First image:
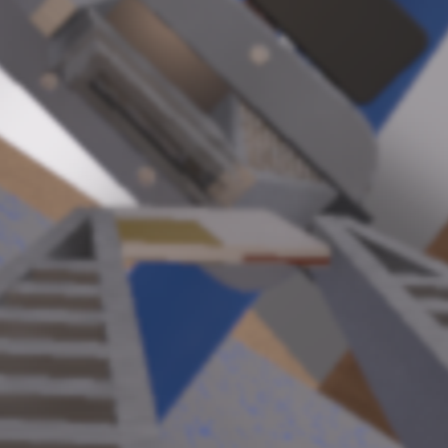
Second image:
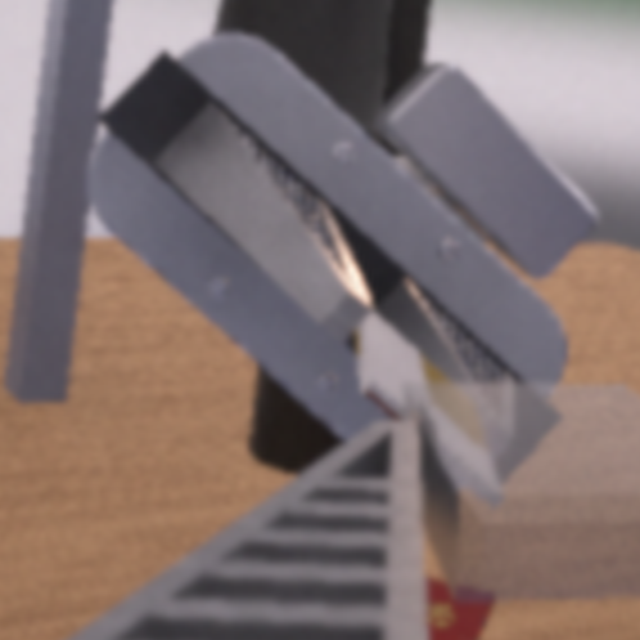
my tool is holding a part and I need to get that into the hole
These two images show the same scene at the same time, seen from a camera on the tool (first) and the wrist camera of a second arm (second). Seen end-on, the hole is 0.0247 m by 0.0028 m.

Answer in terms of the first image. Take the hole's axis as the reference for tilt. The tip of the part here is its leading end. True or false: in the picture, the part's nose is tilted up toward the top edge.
False
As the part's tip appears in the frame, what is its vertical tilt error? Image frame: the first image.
Tip tilted down
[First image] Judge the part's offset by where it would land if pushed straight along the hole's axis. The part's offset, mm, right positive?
3.4 mm
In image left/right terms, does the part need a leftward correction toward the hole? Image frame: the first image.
Yes
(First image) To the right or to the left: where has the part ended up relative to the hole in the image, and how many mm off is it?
To the right, 3.4 mm
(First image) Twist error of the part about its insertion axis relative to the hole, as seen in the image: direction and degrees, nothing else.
counterclockwise 41°
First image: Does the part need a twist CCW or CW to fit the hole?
It needs a 41° twist CW.
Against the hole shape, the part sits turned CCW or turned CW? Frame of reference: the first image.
CCW
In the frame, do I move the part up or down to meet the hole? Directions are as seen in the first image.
up
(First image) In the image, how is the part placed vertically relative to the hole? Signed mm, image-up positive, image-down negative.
-10.7 mm
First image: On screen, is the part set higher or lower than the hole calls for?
lower
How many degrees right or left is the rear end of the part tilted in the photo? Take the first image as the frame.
2° right.
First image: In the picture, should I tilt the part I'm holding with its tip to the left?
No
